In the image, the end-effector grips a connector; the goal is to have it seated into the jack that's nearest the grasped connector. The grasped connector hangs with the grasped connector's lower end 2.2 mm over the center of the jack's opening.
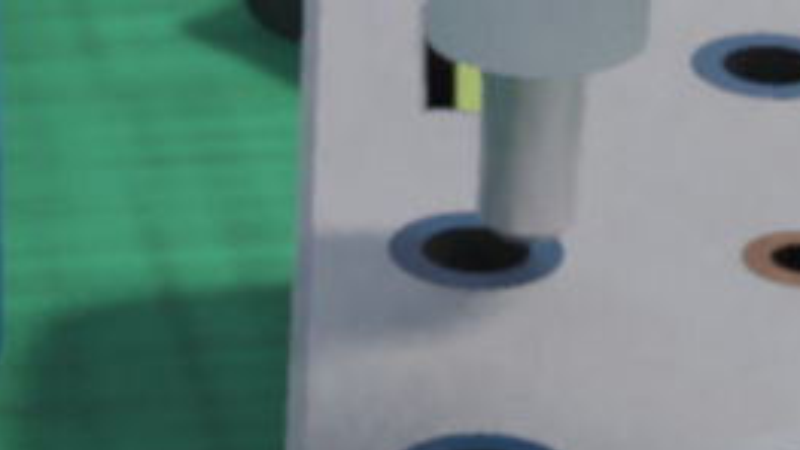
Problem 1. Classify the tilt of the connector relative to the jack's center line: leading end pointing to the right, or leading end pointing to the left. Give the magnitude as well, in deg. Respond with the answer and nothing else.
0°
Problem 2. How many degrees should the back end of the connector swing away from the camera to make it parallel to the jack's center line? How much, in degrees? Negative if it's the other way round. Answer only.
0
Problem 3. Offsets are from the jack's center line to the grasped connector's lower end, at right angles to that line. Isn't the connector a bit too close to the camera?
Yes
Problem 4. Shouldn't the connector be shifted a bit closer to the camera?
No
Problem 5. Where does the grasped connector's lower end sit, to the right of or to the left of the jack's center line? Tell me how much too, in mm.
2.6 mm right
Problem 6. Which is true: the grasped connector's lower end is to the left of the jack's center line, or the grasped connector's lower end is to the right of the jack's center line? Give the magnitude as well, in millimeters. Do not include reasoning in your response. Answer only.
2.6 mm right
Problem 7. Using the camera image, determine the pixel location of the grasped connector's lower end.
[527, 226]
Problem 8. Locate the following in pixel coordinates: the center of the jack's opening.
[476, 250]
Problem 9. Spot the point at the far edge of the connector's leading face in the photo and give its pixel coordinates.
[528, 211]
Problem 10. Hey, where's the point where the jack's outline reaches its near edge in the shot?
[474, 274]
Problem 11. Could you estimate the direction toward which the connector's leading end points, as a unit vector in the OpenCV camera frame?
[-0.01, 0.84, 0.54]
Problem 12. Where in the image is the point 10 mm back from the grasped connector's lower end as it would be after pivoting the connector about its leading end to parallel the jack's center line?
[537, 50]
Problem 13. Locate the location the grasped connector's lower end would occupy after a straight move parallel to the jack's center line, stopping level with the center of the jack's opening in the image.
[525, 264]
